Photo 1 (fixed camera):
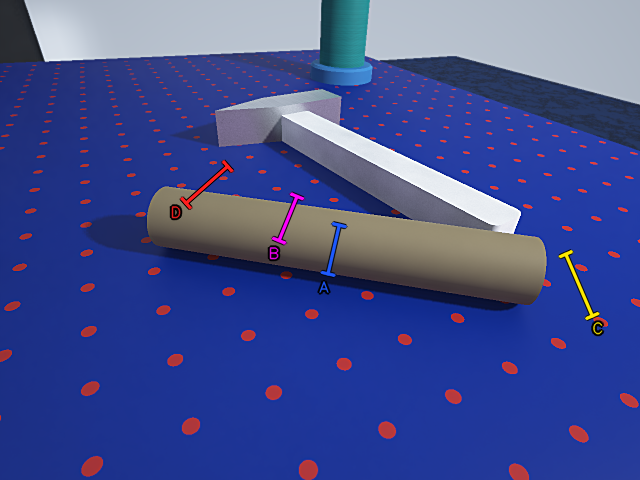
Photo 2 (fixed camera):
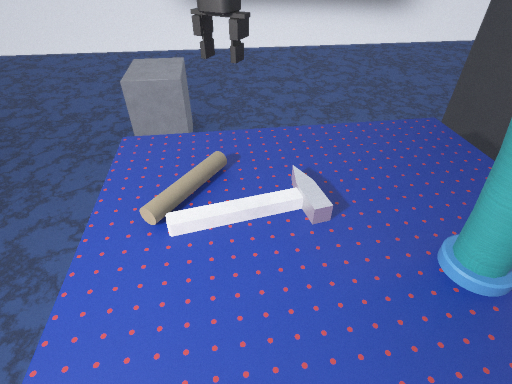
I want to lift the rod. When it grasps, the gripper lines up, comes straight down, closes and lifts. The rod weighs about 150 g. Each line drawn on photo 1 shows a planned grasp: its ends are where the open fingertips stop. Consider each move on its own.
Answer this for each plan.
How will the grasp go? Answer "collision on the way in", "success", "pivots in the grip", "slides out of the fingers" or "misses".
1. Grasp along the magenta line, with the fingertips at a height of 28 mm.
slides out of the fingers
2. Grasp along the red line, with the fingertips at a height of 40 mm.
misses
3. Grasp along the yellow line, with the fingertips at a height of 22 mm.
misses
